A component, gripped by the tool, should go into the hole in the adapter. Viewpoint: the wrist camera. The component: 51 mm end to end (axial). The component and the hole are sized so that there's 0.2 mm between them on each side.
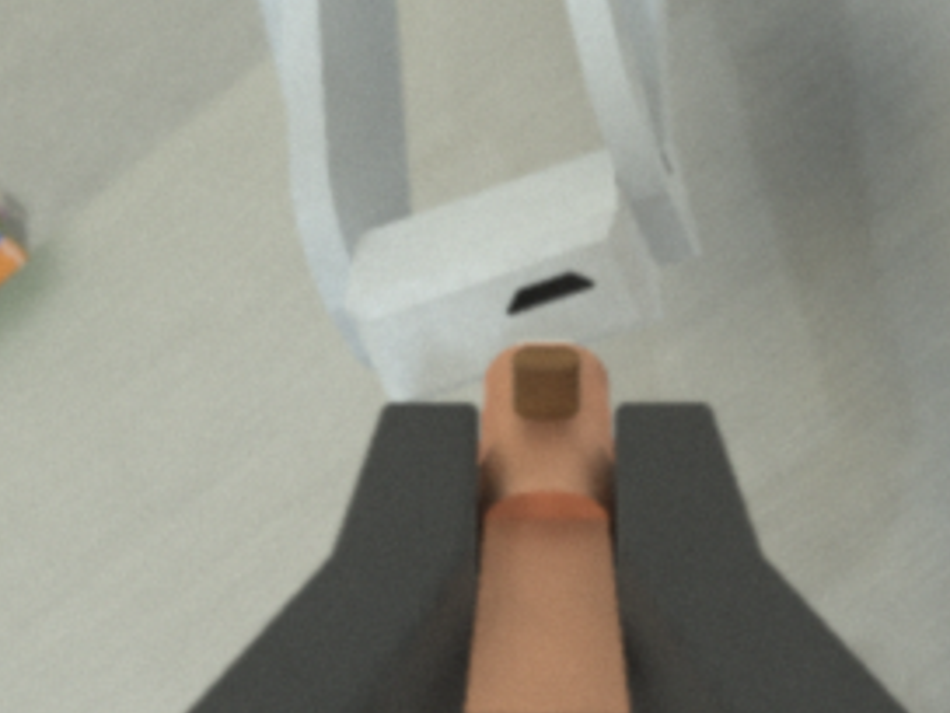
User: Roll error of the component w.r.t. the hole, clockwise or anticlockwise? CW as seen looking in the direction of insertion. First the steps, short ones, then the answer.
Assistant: Across its tip, its midline runs from (508, 346) to (584, 346)
Matched to the hole, that would run from (511, 358) to (582, 334)
So it's rolled about 21° clockwise
=> clockwise

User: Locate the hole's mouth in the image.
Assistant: (548, 291)

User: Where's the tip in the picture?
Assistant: (546, 346)

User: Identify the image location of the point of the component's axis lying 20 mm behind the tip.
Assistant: (546, 473)

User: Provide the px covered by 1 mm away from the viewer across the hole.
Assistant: 9.7

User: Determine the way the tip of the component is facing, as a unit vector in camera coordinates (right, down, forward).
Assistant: [0.00, -0.35, 0.94]

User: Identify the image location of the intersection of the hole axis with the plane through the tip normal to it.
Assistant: (548, 347)

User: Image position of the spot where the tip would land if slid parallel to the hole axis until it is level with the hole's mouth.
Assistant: (546, 290)

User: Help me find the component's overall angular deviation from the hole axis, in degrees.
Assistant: 0
